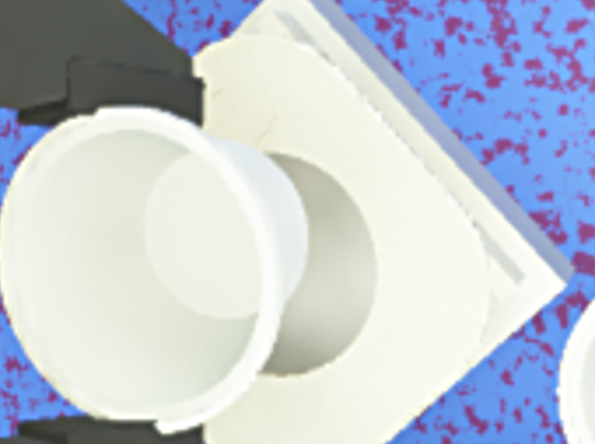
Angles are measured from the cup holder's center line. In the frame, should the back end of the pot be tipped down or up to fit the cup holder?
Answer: up

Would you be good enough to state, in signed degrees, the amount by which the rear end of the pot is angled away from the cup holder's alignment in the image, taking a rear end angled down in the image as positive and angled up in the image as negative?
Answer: +2.1°

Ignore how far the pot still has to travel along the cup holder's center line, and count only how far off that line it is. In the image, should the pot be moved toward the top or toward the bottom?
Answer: Bottom

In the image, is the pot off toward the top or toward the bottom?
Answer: Top

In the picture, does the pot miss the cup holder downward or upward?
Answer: It misses upward in the picture.

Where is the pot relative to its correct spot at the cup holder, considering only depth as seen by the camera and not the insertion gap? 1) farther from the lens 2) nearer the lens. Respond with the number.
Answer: 1

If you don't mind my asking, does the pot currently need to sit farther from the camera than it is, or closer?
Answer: closer

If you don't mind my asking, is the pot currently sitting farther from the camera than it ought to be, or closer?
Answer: farther
